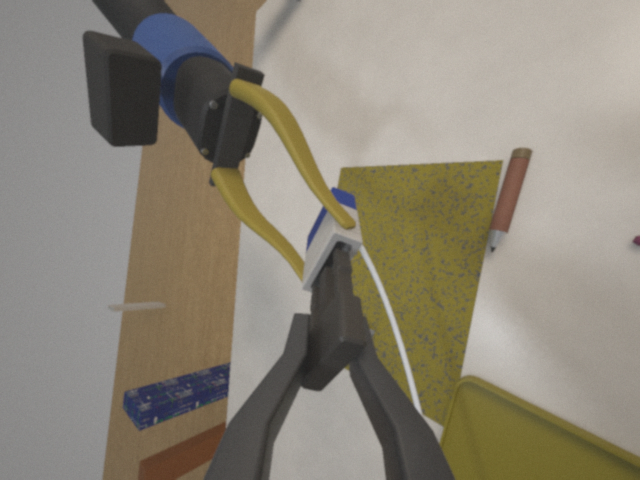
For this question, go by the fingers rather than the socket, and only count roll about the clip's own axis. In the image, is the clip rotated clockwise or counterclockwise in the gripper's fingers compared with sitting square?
clockwise

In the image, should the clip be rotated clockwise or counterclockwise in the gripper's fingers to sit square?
counterclockwise

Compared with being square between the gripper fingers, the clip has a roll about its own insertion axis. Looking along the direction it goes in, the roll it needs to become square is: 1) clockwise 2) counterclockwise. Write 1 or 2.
2
